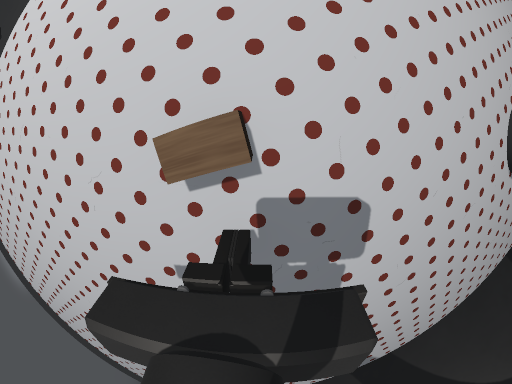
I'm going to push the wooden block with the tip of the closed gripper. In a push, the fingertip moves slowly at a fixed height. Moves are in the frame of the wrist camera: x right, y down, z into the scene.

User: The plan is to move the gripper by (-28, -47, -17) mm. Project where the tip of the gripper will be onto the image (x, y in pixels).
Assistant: (184, 163)

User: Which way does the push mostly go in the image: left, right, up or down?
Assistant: up

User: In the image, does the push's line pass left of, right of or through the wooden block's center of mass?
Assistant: Left of it

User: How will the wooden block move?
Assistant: It slides, and turns clockwise by about 30° (seen from above).

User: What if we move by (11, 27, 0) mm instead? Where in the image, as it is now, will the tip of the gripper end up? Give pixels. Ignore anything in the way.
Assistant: (255, 281)
